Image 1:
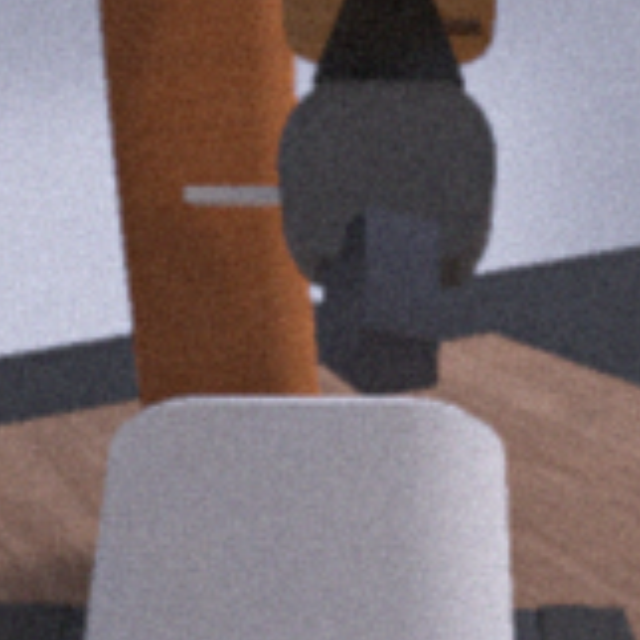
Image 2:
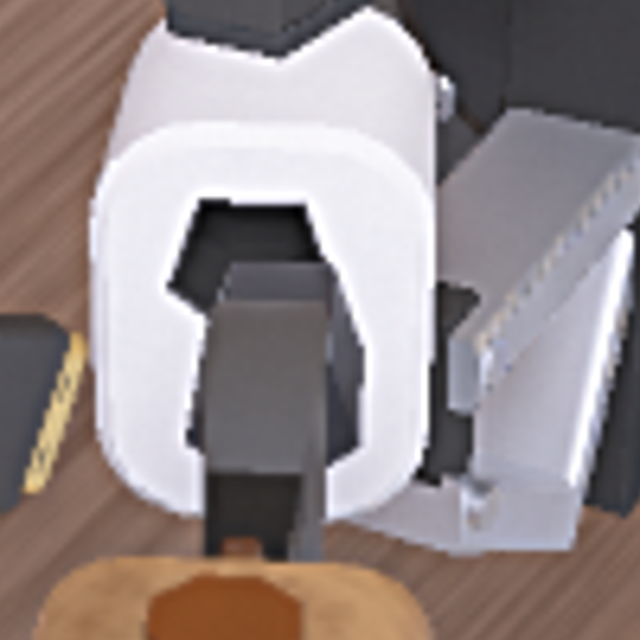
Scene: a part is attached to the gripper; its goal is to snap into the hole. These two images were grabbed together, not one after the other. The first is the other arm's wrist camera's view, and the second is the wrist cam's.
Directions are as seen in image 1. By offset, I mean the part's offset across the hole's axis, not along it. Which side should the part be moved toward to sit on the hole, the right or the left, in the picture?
left
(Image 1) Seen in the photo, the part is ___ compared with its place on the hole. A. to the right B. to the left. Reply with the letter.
A
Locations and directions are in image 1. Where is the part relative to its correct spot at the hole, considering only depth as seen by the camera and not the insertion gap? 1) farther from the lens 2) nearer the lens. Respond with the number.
2
